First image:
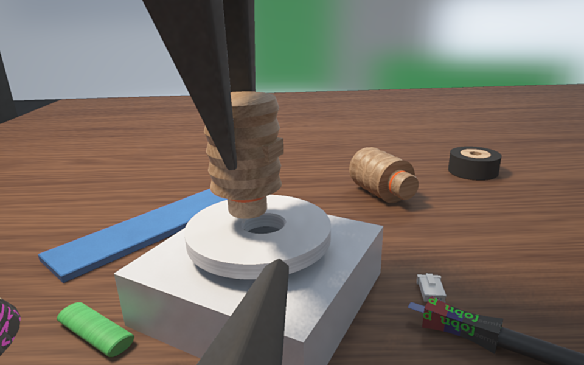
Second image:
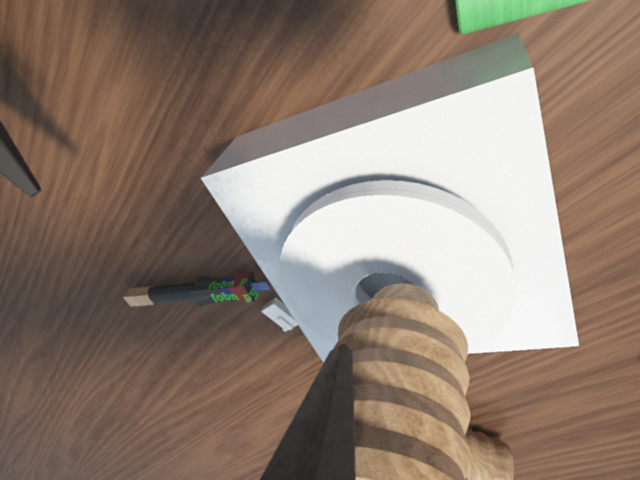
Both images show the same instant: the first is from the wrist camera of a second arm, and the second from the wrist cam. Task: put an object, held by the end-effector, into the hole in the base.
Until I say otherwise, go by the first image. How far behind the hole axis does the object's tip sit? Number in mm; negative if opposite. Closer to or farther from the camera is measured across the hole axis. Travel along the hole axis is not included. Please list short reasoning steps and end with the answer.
The first image: leading end at x=247, y=210, hole at x=263, y=222
The second image: leading end at x=405, y=306, hole at x=387, y=298
Let g be the gap along the axis, d the offset away from the first image's camera, and s the offset to the right in the first image
s ≈ -7.4 mm
In the first image it looks 6.8 mm out along the axis: 0.89 g + 0.46 d + 0.01 s = 6.8
In the second image it looks 5.6 mm across the axis (right is positive): 0.86 d - 0.51 s = 5.6
Solving: g = 6.6 mm, d = 2.1 mm
Answer: +2.1
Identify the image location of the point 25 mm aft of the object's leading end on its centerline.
x=244, y=163
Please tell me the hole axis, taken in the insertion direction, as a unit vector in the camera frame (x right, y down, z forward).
[0.03, 0.93, 0.37]
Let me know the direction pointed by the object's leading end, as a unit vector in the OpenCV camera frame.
[0.03, 0.92, 0.38]
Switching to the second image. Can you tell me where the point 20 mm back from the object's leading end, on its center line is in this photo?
x=398, y=362
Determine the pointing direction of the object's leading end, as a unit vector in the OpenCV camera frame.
[0.24, -0.62, 0.75]
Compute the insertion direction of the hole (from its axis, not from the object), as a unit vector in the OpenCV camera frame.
[0.24, -0.62, 0.74]
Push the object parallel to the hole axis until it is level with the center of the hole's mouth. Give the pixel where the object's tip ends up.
x=407, y=290
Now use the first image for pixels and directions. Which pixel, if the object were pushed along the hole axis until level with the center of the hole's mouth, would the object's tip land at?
x=248, y=221
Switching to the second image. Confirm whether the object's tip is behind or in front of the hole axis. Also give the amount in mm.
5.2 mm in front
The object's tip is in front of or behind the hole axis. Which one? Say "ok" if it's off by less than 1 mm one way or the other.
In front
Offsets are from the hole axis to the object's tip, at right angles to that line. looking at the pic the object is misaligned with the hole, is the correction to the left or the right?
to the left
